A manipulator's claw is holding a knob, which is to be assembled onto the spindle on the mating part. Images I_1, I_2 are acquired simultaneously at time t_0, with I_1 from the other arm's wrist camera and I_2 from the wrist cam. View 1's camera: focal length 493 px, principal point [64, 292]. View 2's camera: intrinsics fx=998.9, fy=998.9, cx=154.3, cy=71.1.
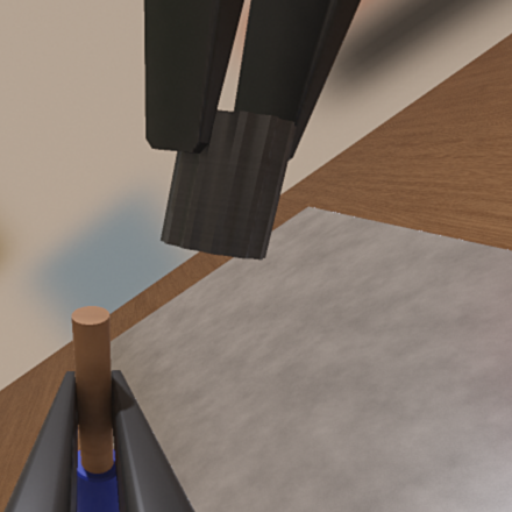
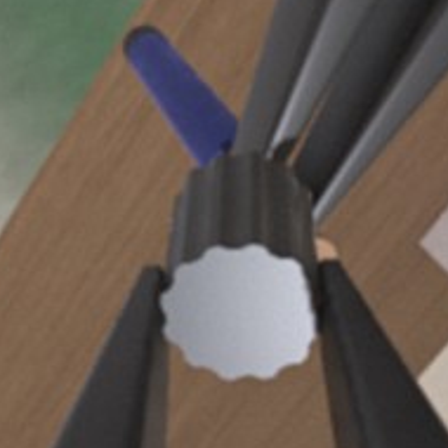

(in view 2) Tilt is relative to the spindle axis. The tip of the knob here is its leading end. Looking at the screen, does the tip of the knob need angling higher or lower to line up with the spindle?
Lower

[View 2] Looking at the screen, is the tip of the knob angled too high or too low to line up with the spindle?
Too high

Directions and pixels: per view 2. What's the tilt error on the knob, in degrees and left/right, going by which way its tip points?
16° right

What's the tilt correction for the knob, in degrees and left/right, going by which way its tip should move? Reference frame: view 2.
16° left

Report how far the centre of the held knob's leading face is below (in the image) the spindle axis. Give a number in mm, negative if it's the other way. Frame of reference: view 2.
-18.4

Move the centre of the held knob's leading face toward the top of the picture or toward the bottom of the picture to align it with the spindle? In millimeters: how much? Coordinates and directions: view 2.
18.4 mm down
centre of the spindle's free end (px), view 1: [90, 315]
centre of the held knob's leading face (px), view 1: [211, 249]
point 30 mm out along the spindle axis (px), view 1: [84, 184]
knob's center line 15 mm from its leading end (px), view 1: [228, 169]
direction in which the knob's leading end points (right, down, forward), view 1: [-0.14, 0.97, 0.22]
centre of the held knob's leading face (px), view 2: [243, 211]
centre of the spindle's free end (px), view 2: [312, 262]
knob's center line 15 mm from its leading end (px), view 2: [242, 272]
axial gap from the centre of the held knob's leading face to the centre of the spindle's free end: 18.4 mm
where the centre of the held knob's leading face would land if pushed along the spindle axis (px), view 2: [210, 166]
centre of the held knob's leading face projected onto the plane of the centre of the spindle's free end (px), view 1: [205, 331]

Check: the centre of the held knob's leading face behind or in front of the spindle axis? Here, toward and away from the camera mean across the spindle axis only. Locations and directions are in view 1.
in front

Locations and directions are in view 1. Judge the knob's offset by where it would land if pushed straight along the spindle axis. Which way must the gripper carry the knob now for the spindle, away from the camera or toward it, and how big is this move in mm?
Away from the camera, 6.4 mm.

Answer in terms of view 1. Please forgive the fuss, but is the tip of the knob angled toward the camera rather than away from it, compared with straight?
Yes

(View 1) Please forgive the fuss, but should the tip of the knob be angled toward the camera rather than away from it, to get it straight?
No
